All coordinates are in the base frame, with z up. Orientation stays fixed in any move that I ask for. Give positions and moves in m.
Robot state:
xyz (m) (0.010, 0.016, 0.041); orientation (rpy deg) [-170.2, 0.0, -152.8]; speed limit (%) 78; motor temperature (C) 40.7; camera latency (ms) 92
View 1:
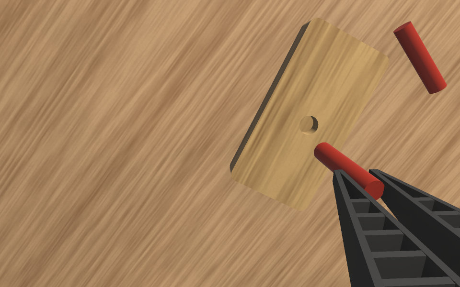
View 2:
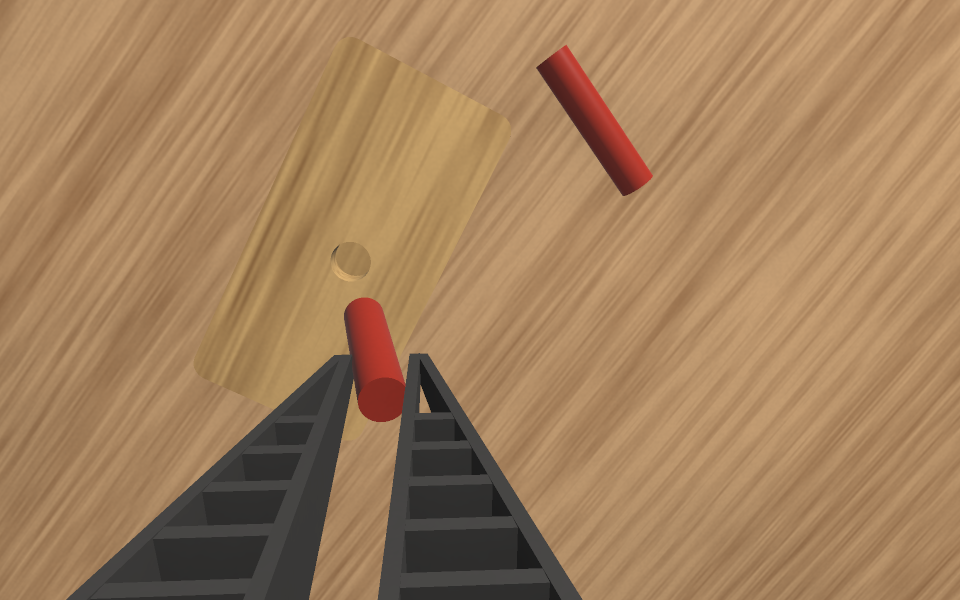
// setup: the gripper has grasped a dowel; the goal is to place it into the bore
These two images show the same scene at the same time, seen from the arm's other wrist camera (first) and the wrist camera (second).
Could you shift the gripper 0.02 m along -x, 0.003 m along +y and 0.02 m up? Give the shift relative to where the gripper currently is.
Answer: (-0.020, 0.003, 0.020)
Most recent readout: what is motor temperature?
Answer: 40.7 C
